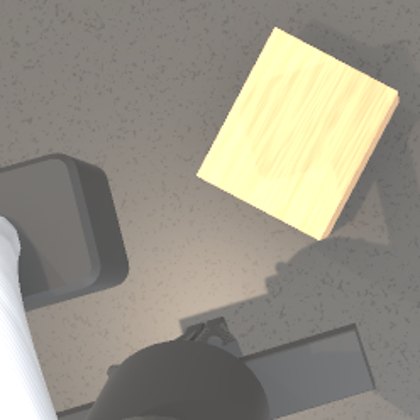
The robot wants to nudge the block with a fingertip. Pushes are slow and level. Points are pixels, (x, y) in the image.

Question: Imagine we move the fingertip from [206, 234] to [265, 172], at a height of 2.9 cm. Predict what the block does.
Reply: It slides along with almost no turn.
